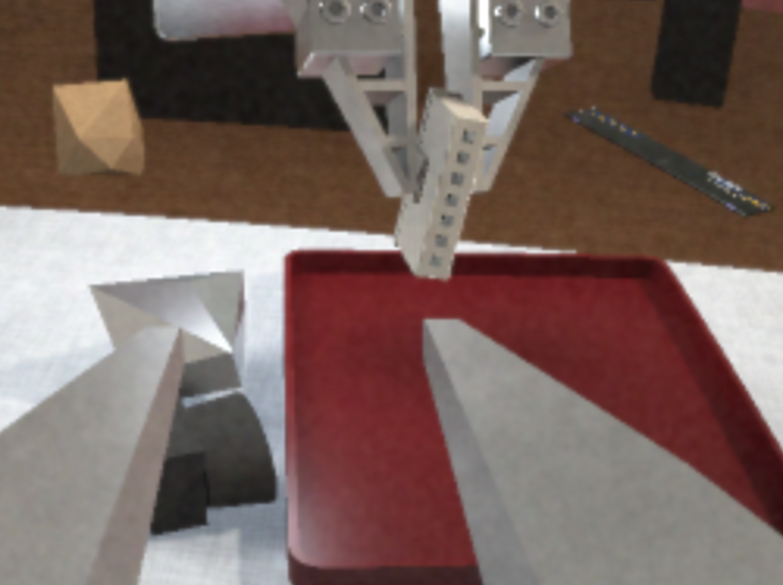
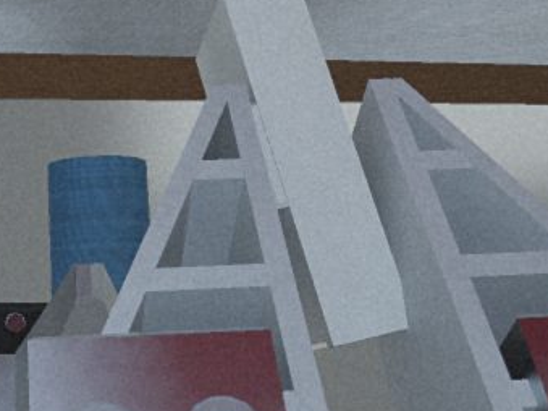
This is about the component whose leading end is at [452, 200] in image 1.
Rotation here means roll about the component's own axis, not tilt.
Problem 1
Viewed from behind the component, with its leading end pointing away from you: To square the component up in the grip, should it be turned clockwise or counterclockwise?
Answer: clockwise
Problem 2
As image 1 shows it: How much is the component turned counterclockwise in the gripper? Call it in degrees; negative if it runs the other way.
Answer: -10.7
